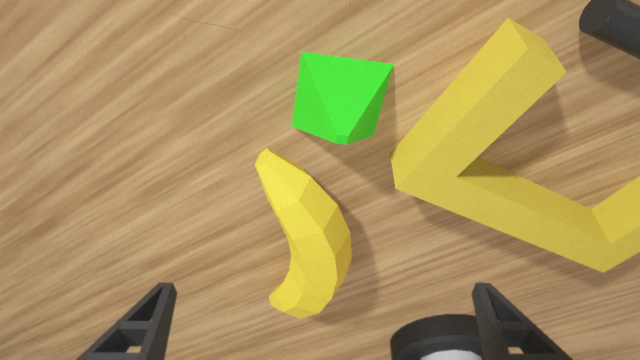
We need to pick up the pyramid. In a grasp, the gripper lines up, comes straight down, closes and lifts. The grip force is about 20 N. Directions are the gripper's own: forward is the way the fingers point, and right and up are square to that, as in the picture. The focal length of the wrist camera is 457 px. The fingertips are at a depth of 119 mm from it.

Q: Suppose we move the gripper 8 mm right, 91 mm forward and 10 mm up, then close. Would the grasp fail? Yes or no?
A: Yes

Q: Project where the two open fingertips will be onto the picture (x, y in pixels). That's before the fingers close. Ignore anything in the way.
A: [242, 69] and [444, 69]

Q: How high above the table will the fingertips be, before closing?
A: 19 mm
